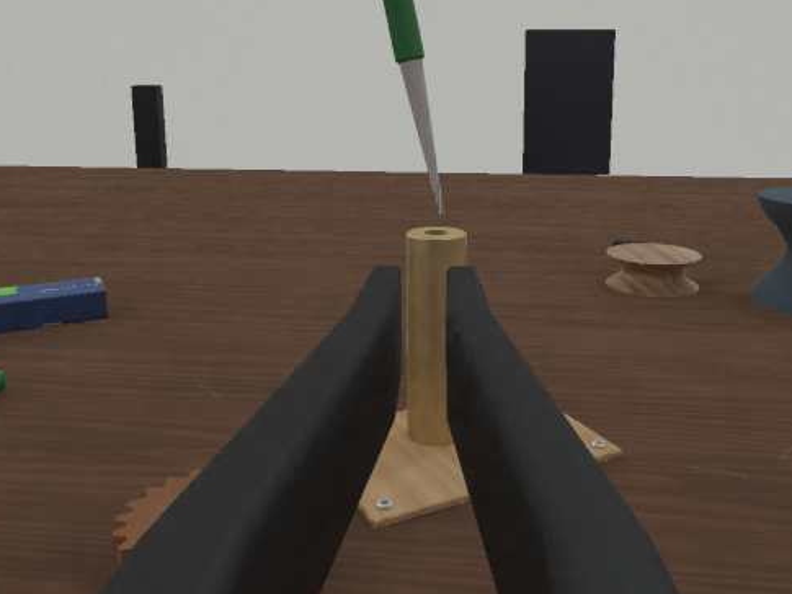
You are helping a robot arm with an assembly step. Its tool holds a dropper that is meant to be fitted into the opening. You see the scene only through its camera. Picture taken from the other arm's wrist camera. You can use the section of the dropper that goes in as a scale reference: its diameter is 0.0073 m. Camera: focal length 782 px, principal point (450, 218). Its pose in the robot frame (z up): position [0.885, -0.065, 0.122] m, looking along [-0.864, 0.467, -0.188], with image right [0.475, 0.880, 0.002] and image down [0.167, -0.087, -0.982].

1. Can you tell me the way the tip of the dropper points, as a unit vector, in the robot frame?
[0.19, 0.13, -0.97]
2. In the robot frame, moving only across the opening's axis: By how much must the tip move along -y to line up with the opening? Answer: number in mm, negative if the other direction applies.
0.0
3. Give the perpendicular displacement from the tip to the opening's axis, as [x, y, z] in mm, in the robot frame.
[-3.5, 0.0, 0.0]
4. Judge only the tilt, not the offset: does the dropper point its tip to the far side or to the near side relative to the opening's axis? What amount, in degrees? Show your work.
If it were straight, the dropper would be seen about 80° from end-on
It's seen about 86° from end-on
Its top leans 86 - 80 = 6° to the far side, so its tip points to the near side
=> 6° to the near side
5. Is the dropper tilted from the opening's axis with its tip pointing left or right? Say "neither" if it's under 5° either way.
right
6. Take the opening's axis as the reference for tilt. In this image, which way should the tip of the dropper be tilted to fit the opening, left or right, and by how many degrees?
Left, 11 degrees
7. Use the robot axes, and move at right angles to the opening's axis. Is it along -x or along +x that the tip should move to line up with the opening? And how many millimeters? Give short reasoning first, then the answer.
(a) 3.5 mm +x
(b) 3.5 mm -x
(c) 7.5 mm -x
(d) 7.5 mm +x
Move right ≈ -1.6 mm, along [0.46, 0.89, 0.00]
Move to the far side ≈ 3.1 mm, along [-0.89, 0.46, 0.00]
x: -1.6 × 0.46 + 3.1 × -0.89 = -3.5 mm
=> b
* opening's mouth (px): (436, 232)
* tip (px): (441, 213)
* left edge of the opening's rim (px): (424, 232)
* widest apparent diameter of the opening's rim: 24 px
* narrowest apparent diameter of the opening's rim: 5 px
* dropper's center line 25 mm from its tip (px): (425, 134)
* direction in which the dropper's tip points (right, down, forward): [0.20, 0.98, 0.08]
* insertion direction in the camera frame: [0.00, 0.98, 0.19]
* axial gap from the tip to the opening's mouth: 6.8 mm
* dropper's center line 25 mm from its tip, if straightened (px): (441, 132)
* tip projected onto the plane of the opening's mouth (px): (441, 234)
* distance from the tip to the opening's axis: 3.5 mm
